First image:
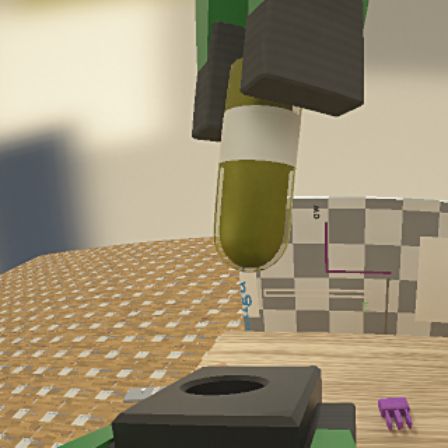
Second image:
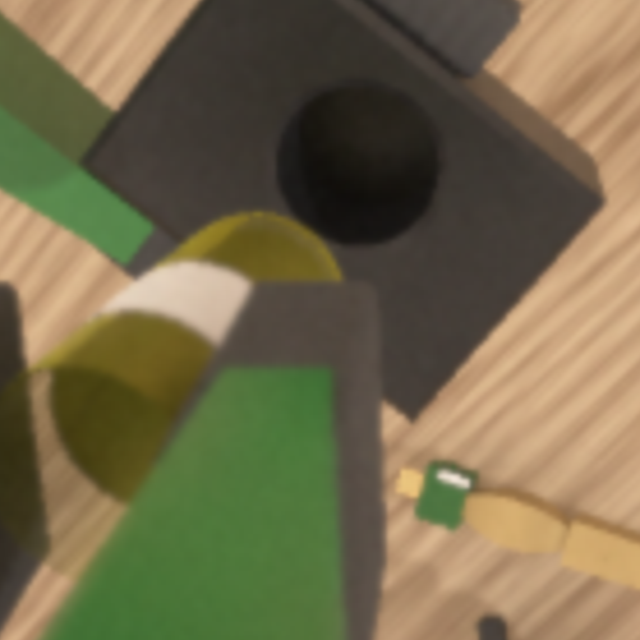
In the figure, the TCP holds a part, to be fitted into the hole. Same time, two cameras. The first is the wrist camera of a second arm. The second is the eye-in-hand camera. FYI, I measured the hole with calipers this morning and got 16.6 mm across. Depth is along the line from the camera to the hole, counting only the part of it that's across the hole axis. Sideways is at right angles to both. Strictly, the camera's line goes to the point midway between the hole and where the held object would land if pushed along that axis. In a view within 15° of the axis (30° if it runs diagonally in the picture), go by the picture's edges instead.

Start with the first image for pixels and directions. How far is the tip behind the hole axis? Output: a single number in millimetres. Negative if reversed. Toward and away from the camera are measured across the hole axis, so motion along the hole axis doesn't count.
-2.3
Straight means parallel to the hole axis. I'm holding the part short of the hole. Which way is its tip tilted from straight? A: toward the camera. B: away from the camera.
B
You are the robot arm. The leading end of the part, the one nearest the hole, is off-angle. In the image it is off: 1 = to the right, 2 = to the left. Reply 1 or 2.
2
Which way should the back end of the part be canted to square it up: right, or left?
It should be canted left.
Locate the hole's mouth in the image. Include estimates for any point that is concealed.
(224,384)
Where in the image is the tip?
(249,271)
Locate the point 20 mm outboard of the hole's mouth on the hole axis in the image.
(220,284)
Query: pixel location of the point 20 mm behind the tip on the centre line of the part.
(256,169)
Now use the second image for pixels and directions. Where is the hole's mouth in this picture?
(355,169)
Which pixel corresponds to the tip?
(280,276)
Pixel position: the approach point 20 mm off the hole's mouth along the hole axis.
(332,221)
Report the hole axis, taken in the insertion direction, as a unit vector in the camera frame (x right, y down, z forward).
[0.00, -0.26, 0.96]
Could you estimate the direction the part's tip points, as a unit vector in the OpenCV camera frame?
[0.15, -0.26, 0.95]
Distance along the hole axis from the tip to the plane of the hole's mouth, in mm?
22.2 mm
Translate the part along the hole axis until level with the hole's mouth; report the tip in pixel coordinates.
(313,211)
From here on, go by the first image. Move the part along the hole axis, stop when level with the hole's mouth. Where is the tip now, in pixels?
(252,384)
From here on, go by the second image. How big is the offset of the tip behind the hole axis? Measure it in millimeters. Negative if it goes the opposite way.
5.8
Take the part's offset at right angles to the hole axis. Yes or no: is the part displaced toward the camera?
No
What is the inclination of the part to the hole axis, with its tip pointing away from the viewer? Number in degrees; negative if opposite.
-4
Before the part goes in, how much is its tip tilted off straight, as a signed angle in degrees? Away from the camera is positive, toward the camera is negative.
-4°
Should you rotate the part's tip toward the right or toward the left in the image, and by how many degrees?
Toward the left, 7°
